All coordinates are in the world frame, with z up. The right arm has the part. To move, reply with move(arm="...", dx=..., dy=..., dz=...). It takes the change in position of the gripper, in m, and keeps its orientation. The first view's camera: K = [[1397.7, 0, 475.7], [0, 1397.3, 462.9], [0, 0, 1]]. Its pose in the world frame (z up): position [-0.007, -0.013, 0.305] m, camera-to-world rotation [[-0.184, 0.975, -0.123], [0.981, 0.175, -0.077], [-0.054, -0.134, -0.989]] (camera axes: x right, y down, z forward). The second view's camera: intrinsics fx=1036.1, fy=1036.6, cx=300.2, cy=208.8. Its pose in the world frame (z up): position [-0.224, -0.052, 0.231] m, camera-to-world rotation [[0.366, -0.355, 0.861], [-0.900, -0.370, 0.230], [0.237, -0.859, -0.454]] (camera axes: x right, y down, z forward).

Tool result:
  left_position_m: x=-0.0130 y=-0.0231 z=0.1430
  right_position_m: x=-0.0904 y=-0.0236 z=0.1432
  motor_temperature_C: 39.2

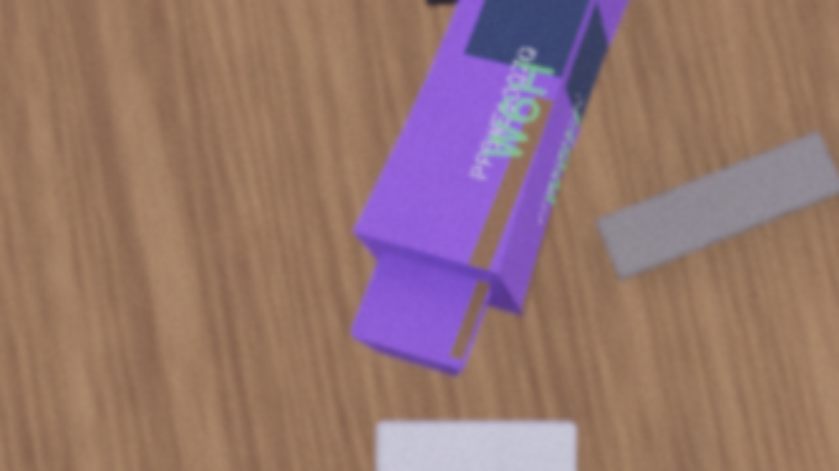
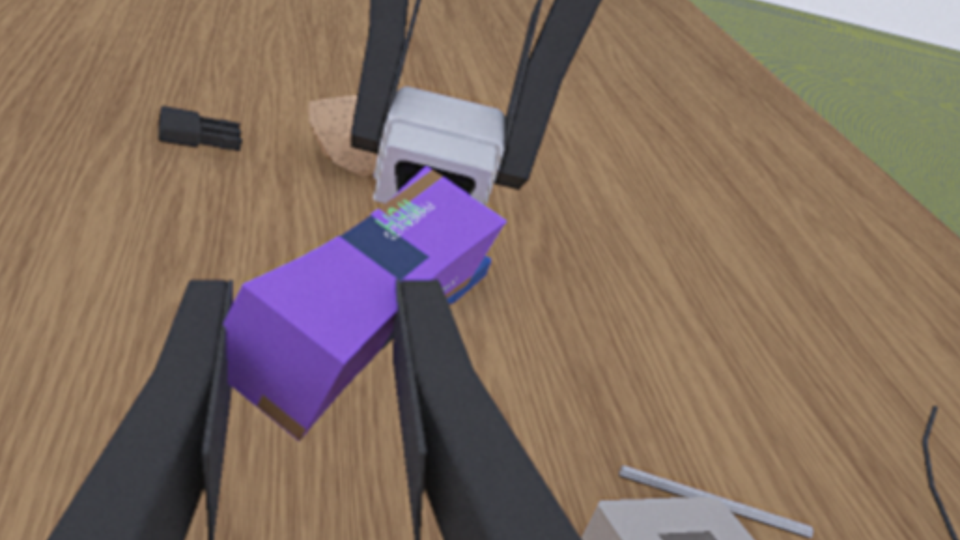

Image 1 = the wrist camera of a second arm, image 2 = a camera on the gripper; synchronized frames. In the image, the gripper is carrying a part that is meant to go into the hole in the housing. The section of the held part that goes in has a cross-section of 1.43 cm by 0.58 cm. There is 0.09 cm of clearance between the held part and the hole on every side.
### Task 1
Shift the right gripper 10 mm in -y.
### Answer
move(arm="right", dx=0.0000, dy=-0.0100, dz=0.0000)
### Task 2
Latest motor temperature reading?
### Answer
39.2 C
